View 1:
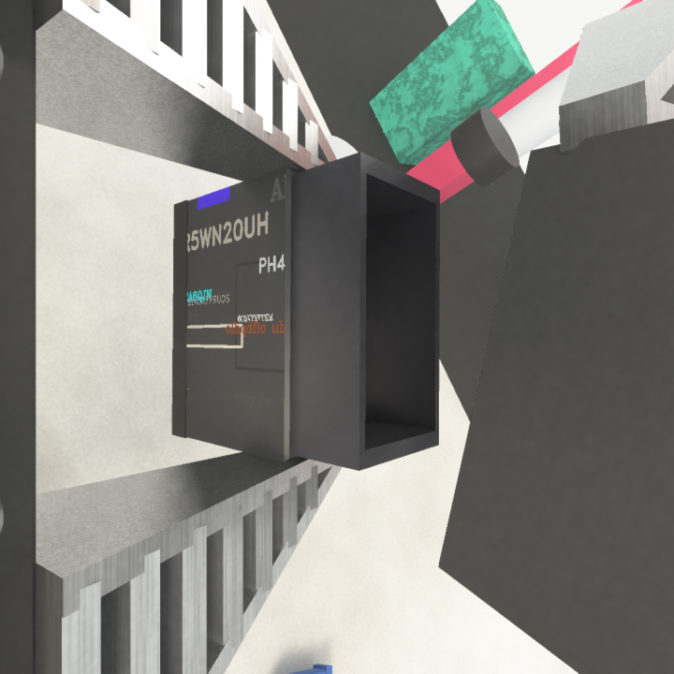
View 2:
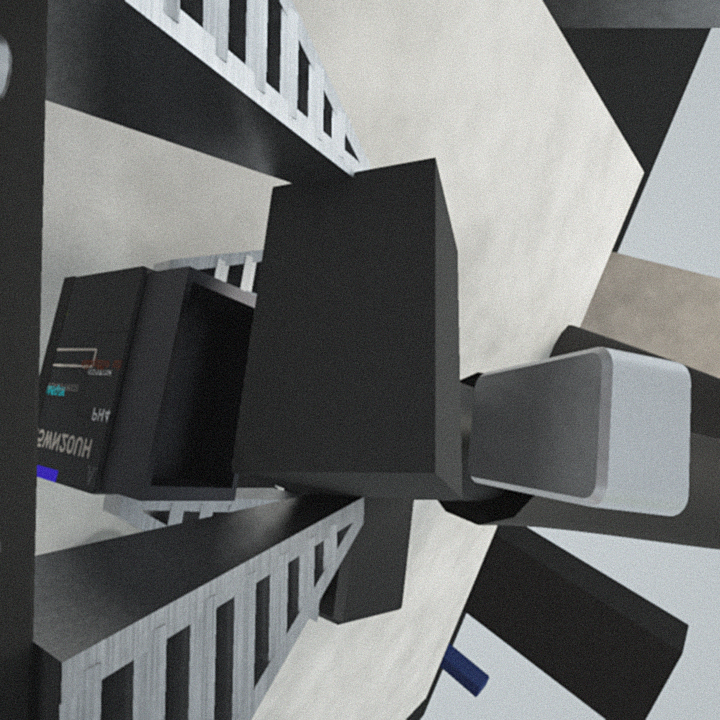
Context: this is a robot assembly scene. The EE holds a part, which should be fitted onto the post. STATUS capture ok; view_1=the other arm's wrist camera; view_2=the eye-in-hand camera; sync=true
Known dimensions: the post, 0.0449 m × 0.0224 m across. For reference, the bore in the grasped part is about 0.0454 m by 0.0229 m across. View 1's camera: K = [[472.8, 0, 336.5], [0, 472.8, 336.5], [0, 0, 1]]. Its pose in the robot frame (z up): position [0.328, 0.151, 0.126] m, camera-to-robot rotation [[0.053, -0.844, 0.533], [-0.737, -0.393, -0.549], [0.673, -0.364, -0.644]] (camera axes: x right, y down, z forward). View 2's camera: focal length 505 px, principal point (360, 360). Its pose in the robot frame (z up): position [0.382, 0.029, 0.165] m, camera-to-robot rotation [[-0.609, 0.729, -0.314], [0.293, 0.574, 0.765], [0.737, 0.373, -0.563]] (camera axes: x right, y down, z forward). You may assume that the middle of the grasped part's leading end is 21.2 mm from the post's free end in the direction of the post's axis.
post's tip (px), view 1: (404, 314)
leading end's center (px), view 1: (548, 374)
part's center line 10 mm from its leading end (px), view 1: (627, 391)
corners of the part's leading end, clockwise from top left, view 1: (528, 150), (638, 220), (564, 547), (436, 565)
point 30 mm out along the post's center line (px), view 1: (621, 306)
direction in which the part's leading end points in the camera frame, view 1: [-0.53, -0.13, 0.84]
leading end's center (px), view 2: (289, 346)
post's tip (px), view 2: (213, 389)
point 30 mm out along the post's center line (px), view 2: (327, 397)
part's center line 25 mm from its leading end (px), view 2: (425, 335)
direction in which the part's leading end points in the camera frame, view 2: [-0.95, 0.06, 0.30]
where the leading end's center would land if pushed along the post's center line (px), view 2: (212, 346)
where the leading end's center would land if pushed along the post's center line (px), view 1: (411, 367)
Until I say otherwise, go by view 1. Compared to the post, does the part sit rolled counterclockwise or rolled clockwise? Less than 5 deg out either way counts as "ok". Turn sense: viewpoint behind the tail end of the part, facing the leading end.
clockwise
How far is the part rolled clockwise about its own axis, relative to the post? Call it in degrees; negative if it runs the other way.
8
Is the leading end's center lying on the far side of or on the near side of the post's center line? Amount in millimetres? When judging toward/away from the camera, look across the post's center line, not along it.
far side, 2.2 mm
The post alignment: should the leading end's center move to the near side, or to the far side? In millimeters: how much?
near side, 2.2 mm
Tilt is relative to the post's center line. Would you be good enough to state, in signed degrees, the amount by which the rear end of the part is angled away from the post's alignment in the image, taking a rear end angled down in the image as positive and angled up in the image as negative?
+8°
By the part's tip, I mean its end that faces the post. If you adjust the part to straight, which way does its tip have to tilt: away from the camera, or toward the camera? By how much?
Toward the camera, 16 degrees
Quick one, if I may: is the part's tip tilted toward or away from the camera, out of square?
Away
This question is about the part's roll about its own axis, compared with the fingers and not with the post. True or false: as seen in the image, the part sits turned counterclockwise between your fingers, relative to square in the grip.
False
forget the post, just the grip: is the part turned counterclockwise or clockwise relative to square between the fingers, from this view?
clockwise
